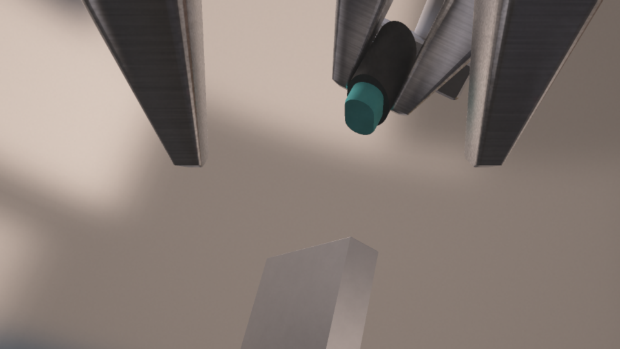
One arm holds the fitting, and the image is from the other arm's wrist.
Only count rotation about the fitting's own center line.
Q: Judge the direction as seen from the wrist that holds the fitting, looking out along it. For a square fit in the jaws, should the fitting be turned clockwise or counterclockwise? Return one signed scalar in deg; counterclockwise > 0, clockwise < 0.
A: 13
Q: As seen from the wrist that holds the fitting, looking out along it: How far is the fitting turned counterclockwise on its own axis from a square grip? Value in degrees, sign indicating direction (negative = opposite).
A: -13
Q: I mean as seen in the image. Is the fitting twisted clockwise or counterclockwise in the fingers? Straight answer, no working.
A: counterclockwise
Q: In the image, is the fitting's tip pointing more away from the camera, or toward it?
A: toward
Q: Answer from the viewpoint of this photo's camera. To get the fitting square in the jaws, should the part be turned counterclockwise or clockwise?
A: clockwise
